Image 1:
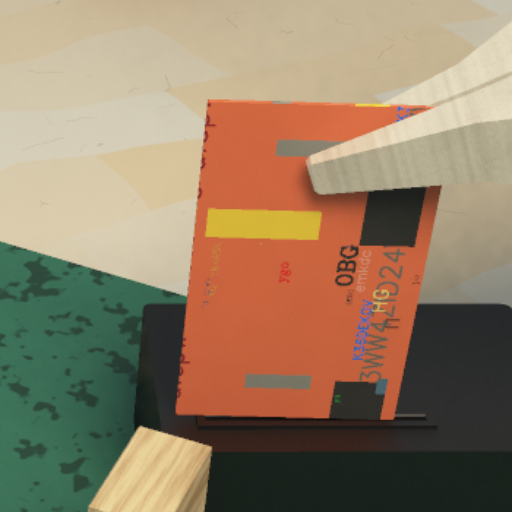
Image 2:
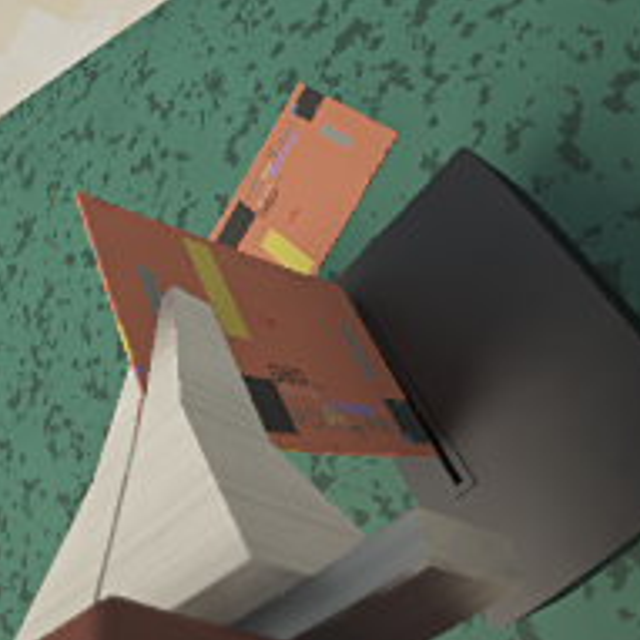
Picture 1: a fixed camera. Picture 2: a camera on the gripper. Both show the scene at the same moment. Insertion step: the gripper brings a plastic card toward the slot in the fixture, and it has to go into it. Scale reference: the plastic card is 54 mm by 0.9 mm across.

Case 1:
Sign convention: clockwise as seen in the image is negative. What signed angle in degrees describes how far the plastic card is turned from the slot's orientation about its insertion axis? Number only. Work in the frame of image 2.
-3

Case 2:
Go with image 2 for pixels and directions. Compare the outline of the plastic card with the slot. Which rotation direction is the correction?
Counterclockwise

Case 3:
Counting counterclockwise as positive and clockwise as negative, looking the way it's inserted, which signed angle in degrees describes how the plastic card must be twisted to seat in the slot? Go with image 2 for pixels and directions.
3°

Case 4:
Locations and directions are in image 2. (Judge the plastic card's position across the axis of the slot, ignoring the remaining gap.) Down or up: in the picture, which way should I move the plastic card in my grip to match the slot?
down

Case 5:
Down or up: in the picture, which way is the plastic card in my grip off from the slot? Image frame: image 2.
up

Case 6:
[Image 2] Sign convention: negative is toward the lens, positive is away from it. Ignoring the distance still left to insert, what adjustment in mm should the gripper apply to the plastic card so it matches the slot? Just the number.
-5.9
